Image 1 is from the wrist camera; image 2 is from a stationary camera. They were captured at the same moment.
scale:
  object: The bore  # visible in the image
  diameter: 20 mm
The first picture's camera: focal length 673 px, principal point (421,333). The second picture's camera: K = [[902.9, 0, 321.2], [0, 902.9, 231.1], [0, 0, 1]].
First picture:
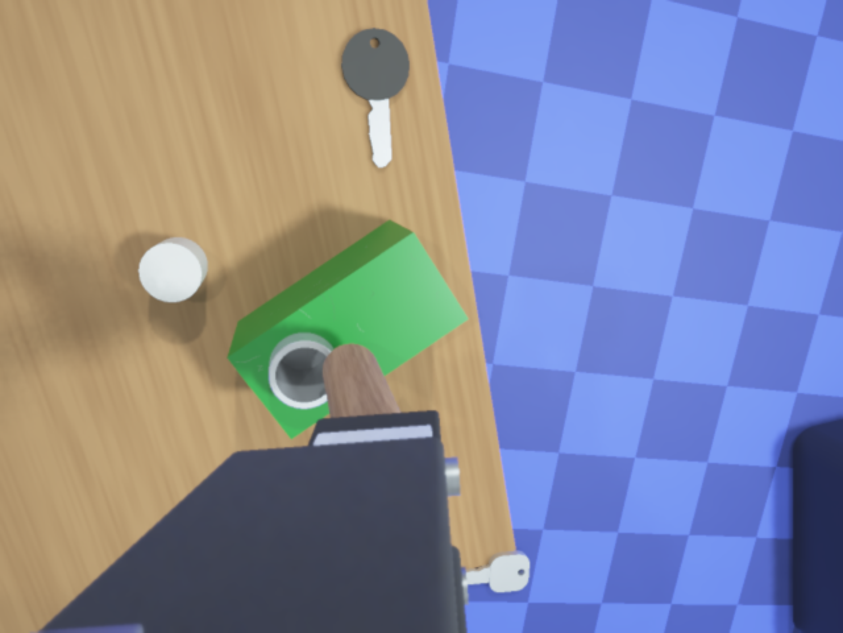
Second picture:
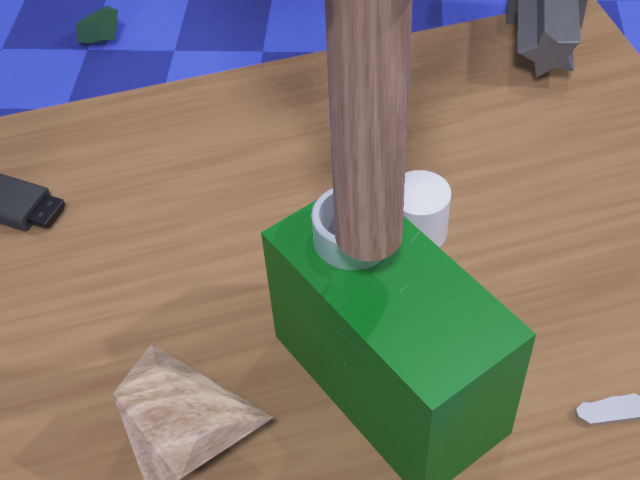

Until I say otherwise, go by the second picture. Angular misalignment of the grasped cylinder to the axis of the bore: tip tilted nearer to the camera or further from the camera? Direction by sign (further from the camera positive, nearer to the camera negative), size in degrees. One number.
0
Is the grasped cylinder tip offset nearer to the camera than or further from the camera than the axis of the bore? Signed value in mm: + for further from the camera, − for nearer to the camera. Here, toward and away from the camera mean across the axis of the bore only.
-14.7
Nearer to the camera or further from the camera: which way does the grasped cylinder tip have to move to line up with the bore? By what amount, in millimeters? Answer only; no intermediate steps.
14.7 mm further
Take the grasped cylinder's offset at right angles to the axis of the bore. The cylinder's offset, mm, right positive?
4.5 mm
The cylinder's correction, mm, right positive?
-4.5 mm
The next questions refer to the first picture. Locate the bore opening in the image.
(304,375)
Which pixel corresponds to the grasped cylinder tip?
(350,370)
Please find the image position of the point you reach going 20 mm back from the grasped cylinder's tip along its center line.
(356,389)
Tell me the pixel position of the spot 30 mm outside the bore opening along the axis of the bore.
(307,405)
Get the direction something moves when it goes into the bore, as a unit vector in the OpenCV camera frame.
[-0.19, -0.24, 0.95]
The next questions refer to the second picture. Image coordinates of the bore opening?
(352,213)
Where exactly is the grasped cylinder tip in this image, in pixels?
(368,234)
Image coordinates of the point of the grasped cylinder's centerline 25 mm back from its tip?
(368,172)
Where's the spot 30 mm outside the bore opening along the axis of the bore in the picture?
(351,139)
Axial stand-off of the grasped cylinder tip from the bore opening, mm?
7.4 mm
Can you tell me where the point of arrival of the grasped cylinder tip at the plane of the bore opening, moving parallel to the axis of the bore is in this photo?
(368,251)
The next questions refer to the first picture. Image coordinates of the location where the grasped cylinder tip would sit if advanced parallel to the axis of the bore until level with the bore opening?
(348,364)
